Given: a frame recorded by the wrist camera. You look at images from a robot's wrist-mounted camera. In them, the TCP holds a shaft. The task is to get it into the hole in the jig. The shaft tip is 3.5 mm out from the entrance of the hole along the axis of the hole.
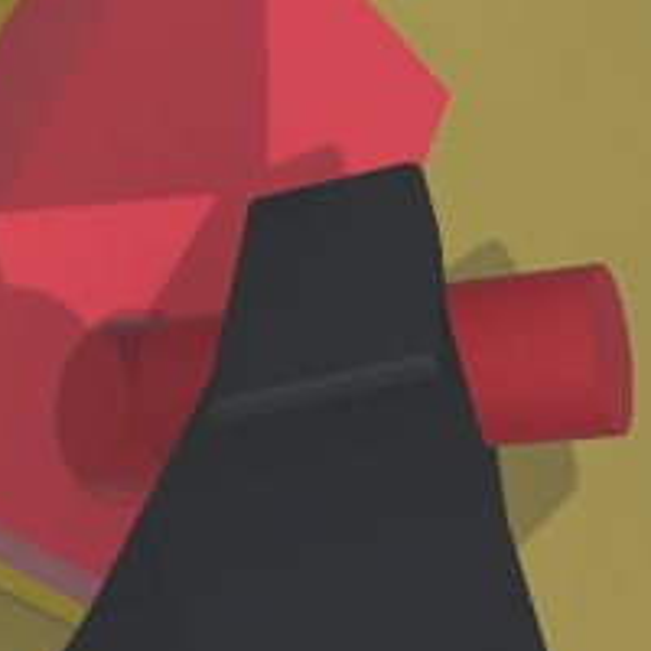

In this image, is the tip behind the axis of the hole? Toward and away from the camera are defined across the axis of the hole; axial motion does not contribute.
yes
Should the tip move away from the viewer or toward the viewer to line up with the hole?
toward
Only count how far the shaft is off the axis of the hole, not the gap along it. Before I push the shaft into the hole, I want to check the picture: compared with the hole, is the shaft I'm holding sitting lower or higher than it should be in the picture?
higher
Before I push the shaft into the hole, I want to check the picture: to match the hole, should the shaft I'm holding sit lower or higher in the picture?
lower
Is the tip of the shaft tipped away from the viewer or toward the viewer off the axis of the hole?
toward
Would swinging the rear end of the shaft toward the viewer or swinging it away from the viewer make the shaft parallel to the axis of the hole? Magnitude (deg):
toward, 17°
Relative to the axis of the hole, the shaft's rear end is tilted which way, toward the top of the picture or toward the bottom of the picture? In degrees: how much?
up, 9°
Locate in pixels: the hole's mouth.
[135, 406]
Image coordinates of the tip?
[178, 393]
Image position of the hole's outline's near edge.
[61, 400]
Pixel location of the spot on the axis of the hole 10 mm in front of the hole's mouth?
[207, 412]
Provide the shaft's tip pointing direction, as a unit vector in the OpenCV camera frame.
[-0.92, 0.16, 0.37]
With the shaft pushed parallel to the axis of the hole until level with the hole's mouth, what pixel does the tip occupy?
[154, 391]
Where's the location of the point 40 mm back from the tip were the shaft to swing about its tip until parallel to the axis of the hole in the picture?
[537, 421]
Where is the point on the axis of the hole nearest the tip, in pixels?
[160, 408]
